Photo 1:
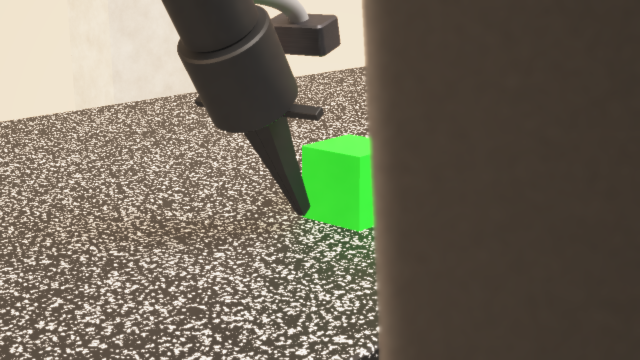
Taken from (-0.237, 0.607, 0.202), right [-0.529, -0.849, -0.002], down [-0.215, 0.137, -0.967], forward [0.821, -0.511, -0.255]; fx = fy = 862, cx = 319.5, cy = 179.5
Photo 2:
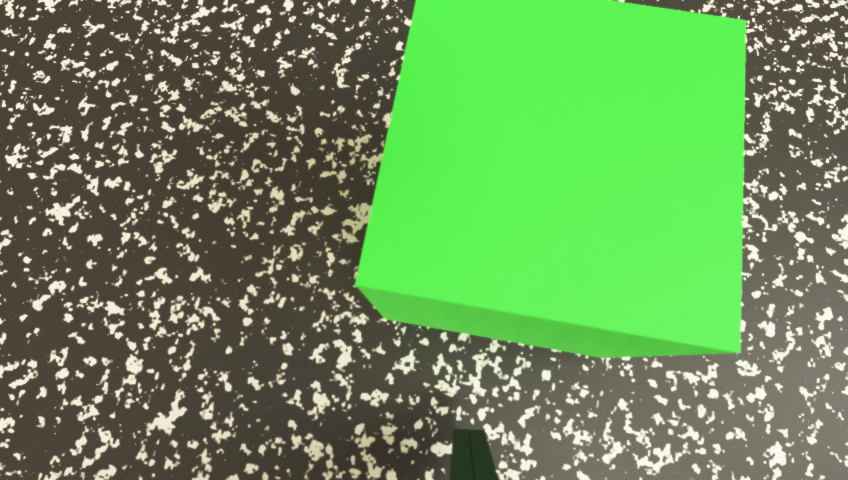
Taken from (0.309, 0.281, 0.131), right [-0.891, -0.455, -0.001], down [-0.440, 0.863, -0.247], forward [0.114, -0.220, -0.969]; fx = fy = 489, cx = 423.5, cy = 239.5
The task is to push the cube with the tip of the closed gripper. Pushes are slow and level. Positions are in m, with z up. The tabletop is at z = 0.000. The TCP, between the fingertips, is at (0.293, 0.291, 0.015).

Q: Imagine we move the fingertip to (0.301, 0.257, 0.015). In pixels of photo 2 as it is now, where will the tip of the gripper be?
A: (497, 289)

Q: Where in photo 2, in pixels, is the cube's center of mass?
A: (528, 200)

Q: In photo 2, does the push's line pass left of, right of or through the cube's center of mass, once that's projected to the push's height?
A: Through it

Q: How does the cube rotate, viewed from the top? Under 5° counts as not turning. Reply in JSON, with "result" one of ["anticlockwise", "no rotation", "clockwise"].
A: {"result": "no rotation"}

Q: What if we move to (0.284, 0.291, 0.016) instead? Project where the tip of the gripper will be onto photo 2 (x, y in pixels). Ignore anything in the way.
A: (502, 463)

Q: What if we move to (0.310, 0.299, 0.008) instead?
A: (381, 433)

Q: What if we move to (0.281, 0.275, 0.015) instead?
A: (547, 399)
